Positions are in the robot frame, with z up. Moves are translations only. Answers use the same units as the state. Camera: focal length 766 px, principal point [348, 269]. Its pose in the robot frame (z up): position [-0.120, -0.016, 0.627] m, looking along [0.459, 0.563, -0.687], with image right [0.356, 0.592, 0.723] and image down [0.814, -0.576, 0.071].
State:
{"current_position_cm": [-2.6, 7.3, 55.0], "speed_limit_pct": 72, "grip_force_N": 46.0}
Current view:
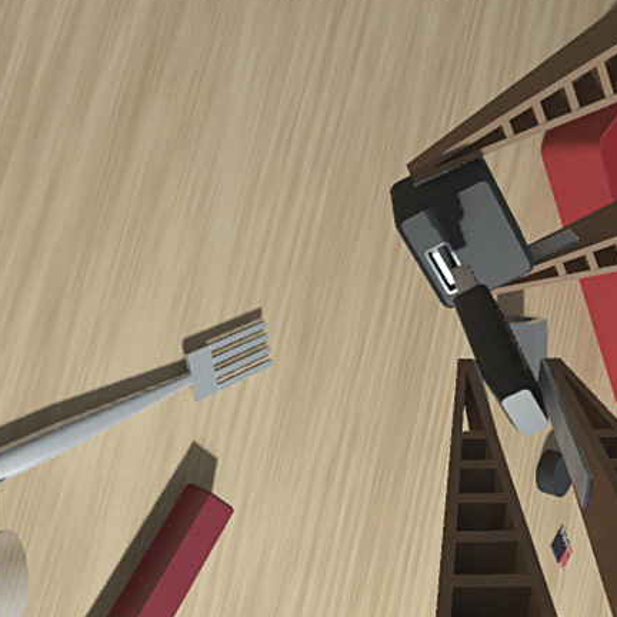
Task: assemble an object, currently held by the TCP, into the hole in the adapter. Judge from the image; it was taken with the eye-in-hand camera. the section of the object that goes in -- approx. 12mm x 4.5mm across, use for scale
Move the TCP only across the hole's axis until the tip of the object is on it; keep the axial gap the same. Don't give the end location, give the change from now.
[0.1, -0.2, -0.3]
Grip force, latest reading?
46.0 N
